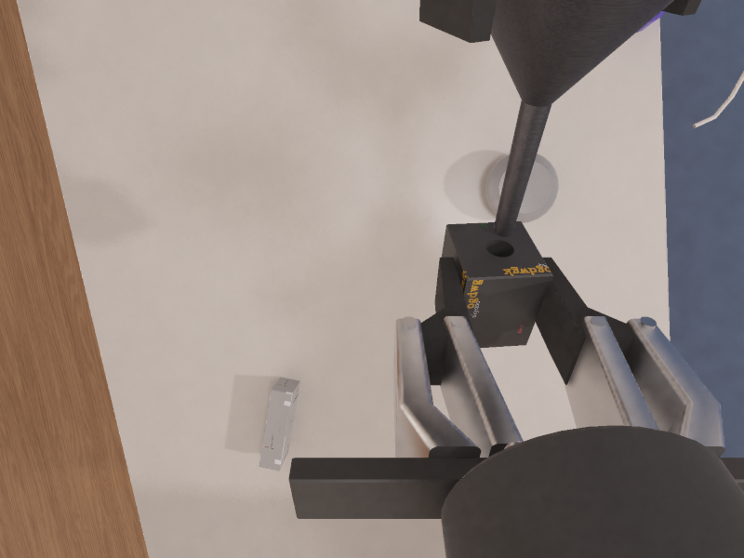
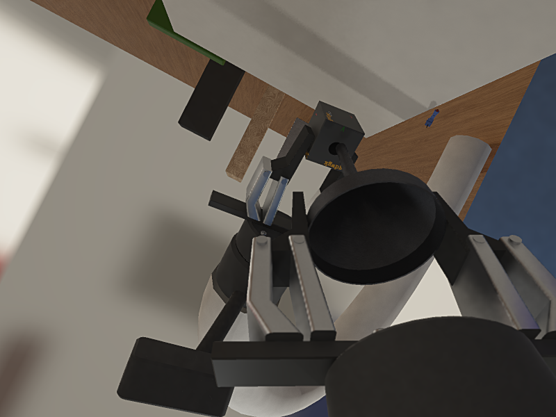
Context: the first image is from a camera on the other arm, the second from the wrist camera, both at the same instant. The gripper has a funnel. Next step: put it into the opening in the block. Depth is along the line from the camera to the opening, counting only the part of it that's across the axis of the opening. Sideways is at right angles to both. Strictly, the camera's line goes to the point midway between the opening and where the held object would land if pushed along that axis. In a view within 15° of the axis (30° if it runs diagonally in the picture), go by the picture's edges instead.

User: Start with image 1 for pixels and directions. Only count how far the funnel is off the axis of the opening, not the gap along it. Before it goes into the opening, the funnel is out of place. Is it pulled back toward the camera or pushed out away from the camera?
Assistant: Pushed out
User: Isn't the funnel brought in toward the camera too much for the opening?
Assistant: No
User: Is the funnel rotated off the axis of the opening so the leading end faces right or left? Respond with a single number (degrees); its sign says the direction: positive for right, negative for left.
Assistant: 0
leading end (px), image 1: [502, 231]
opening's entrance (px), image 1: [500, 248]
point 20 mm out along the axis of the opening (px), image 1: [512, 202]
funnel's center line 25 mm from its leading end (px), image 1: [518, 170]
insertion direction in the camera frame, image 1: [-0.01, 0.74, 0.68]
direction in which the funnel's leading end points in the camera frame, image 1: [-0.01, 0.74, 0.68]
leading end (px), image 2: [340, 147]
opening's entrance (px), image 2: [335, 148]
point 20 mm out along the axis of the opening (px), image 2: [340, 161]
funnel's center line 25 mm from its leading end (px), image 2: [347, 164]
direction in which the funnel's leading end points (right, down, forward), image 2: [-0.01, -0.59, 0.81]
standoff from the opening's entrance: 5.0 mm
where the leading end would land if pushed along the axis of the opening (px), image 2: [339, 144]
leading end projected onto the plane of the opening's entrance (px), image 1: [500, 241]
